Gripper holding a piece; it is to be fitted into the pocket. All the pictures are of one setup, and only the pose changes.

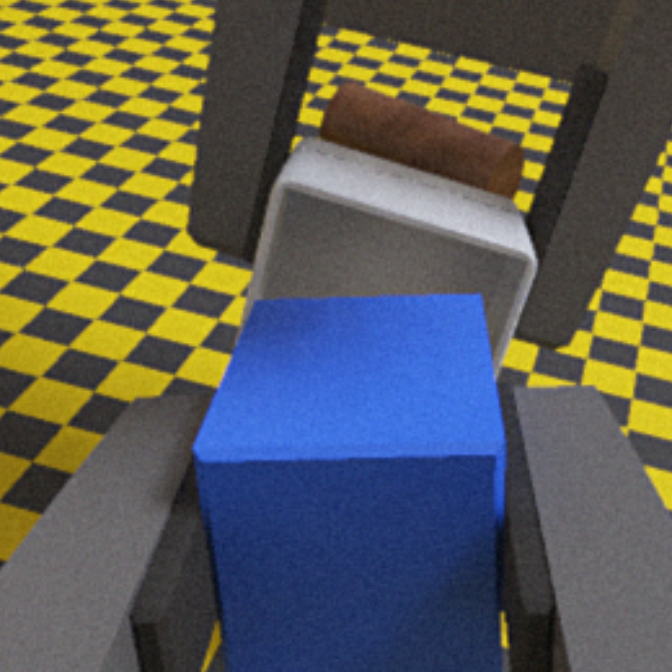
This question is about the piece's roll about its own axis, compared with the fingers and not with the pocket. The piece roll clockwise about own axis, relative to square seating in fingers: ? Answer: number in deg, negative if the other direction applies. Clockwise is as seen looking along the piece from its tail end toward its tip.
0.0
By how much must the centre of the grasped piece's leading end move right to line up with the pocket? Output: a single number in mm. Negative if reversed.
-0.6
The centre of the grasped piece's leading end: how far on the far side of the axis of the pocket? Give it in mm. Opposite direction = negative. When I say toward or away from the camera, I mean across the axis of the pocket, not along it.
-2.1
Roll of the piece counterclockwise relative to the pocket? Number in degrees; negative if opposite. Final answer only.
18.6

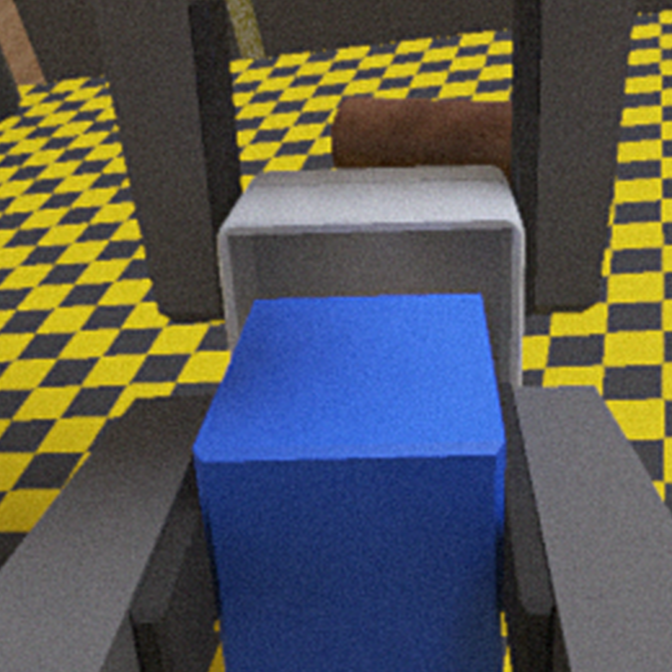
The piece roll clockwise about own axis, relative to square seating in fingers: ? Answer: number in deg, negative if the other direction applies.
0.0
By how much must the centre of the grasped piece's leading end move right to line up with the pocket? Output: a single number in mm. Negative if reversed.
0.0
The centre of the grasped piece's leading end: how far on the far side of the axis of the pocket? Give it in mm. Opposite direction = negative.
0.0
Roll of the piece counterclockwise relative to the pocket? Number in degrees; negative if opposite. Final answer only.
0.0

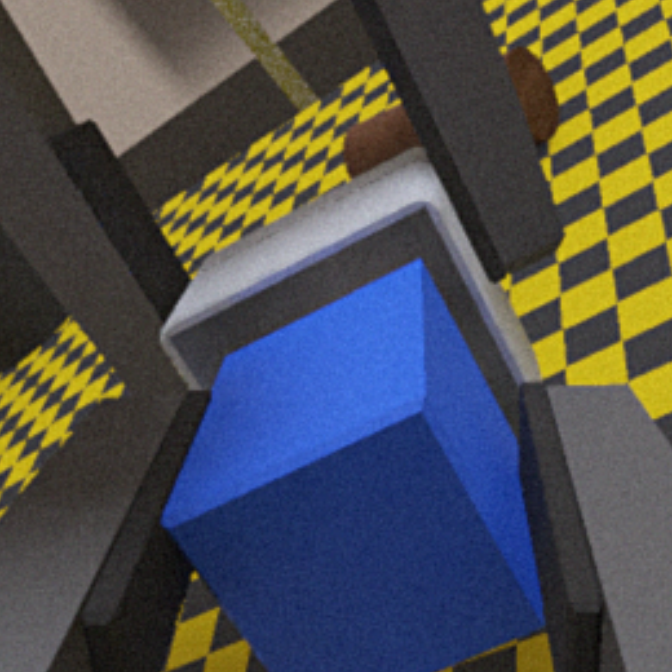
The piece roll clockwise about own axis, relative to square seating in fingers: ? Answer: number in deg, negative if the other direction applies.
-25.7
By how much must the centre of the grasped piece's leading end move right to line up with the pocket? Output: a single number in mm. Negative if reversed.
-1.0
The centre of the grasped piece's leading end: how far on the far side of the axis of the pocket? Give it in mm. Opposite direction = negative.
-1.0
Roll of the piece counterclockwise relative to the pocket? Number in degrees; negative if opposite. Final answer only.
0.0

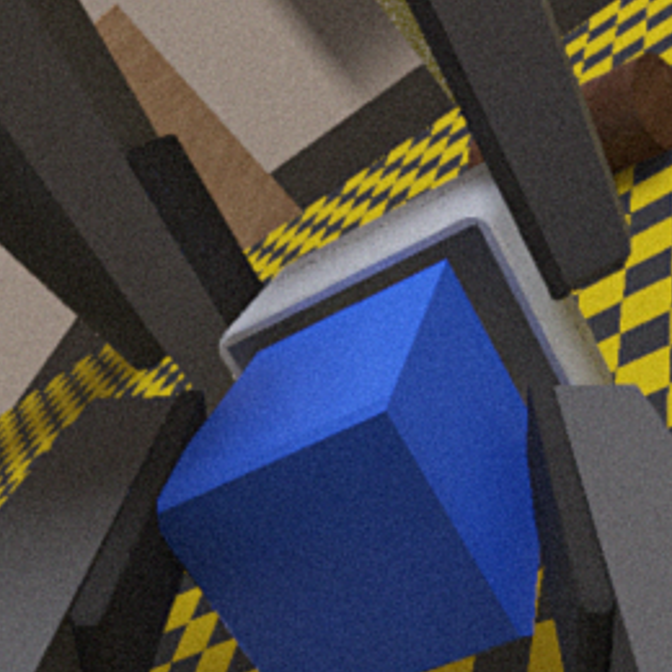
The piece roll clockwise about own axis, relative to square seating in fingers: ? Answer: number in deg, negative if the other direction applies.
-27.3
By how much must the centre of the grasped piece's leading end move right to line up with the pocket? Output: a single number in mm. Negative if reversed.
1.7
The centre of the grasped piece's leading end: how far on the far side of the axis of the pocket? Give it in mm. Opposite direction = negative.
-1.5
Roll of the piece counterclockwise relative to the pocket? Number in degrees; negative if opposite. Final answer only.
0.0
